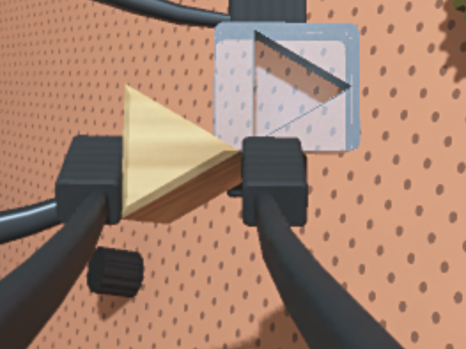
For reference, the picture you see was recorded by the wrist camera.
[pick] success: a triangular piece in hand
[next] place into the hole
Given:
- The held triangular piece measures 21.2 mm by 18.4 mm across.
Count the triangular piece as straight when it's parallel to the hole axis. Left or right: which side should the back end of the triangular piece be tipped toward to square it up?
Right

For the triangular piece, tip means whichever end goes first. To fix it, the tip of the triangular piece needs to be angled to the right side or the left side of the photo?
It needs to be angled to the left side.

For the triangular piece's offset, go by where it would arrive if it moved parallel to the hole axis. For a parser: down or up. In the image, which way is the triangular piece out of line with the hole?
down

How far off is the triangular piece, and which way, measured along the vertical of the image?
18 mm toward the bottom

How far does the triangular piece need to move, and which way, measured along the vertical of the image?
18 mm toward the top

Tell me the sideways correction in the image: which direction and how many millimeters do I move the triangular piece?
Right, 18 mm

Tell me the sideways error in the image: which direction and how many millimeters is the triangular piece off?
Left, 18 mm

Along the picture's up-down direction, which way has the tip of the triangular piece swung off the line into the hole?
Downward

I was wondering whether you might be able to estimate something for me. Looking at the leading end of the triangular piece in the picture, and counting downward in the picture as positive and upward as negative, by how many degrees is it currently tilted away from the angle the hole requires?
+3°

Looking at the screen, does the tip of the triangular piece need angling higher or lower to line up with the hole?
Higher
